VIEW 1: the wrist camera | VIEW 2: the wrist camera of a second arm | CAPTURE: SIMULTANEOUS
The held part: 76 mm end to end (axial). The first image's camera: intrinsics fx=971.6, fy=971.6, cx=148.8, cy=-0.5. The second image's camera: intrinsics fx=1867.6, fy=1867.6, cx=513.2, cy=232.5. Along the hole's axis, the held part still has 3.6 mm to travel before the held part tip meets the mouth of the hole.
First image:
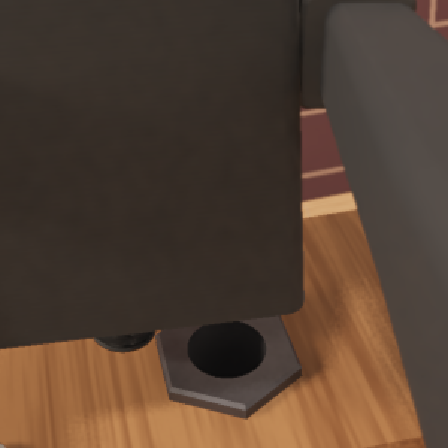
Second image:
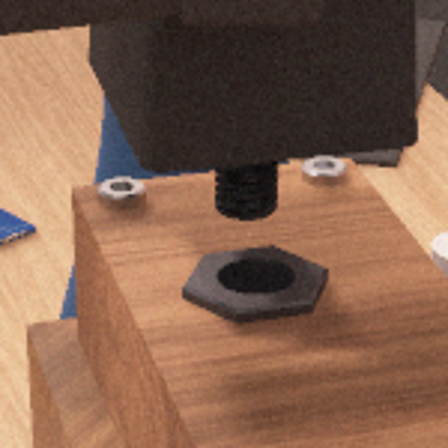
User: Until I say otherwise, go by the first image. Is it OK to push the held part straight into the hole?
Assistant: No. Tilt the held part's top 4° left, pivoting on its leading end. Shift the held part 12 mm right. Then guide it straight in.
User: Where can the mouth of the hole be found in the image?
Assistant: (226, 347)
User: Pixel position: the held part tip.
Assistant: (123, 329)
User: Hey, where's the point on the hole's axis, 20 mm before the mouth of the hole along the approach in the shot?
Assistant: (220, 210)
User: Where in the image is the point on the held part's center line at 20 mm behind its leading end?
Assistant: (121, 187)
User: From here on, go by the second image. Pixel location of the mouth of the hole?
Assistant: (256, 276)
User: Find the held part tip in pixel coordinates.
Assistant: (246, 206)
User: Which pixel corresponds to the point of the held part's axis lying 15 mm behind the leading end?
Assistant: (248, 97)
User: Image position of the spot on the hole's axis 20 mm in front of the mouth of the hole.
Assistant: (256, 121)
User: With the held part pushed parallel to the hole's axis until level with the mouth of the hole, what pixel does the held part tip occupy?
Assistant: (246, 232)
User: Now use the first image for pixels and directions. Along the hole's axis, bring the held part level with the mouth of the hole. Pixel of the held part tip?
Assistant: (125, 352)
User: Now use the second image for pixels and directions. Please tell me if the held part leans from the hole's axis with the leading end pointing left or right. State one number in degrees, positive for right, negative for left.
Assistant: -1
